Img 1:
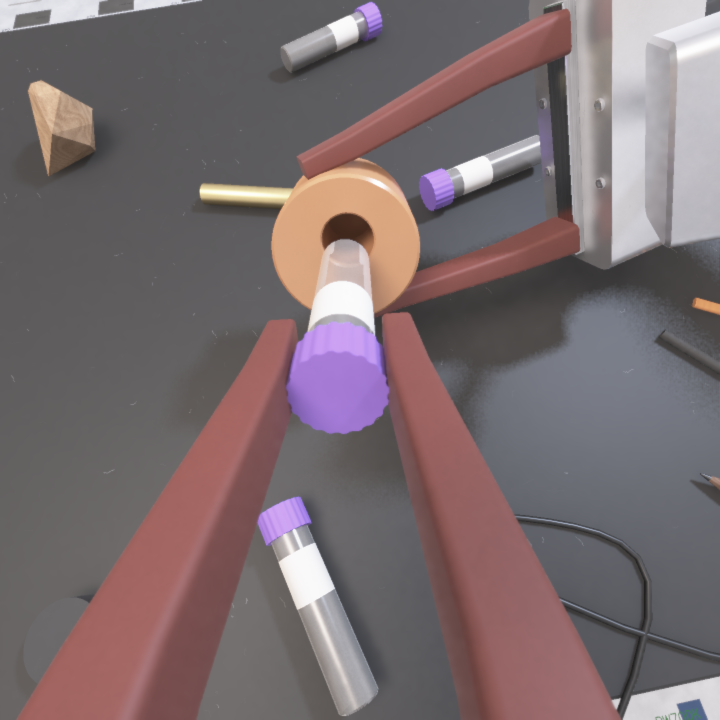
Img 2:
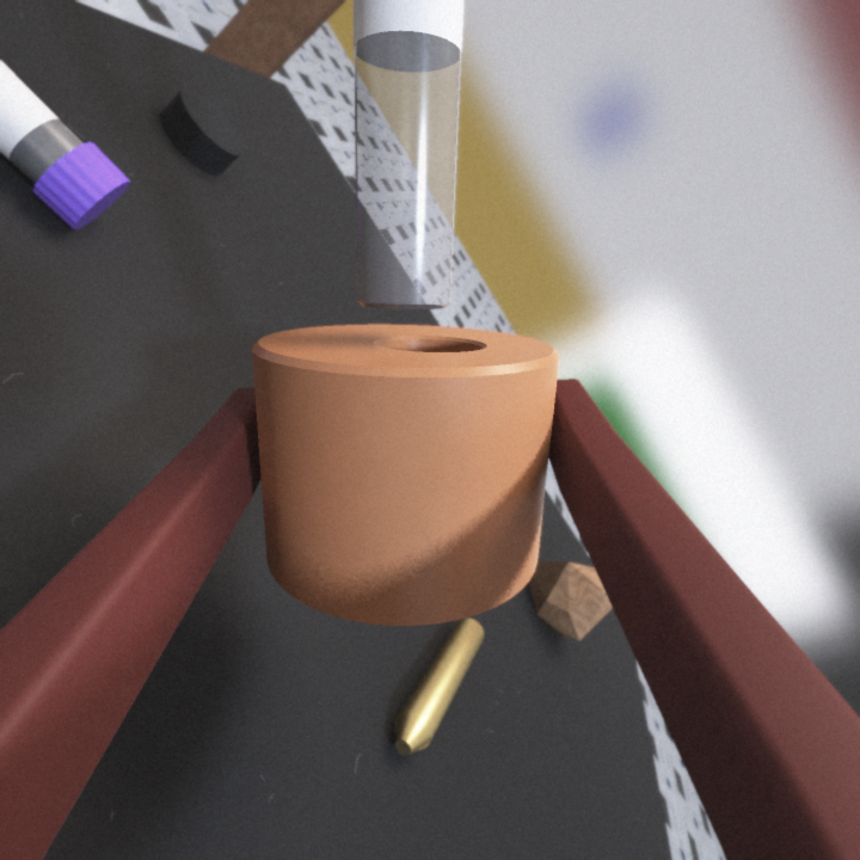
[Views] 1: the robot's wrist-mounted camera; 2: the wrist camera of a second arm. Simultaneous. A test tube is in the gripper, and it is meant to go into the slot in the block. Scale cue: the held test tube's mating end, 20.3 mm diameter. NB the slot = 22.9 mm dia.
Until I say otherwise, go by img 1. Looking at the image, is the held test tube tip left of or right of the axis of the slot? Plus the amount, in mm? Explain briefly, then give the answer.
Tip at (345, 262), slot at (347, 240)
Gap along the axis ≈ 7.5 mm
Pushed straight in, it lands at (345, 256)
Its miss has a component of 1.1 px left
Scale that way ≈ 2.28 px/mm
Offset = 1.1 / 2.28 = 0.5 mm
So: 0.5 mm left
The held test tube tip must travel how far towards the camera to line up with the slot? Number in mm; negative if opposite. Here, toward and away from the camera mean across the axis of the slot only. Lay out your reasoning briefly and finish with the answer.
Img 1: tip at (345, 262), slot at (347, 240)
Img 2: tip at (403, 305), slot at (430, 343)
Let g be the gap along the axis, d the offset away from img 1's camera, and s the offset to the right in img 1
s ≈ -0.5 mm
In img 1 it looks 8.8 mm out along the axis: 0.29 g + 0.96 d = 8.8
In img 2 it looks 7.9 mm out along the axis: 0.99 g + 0.06 d - 0.13 s = 7.9
Solving: g = 7.5 mm, d = 6.9 mm
So: 6.9
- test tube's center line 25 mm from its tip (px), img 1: (344, 284)
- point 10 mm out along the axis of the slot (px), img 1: (347, 248)
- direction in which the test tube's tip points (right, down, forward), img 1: [0.00, -0.53, 0.85]
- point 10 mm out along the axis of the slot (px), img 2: (432, 295)
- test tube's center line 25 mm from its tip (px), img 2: (405, 179)
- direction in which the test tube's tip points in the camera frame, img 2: [-0.03, 0.95, 0.30]
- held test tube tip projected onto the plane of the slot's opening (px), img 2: (402, 340)
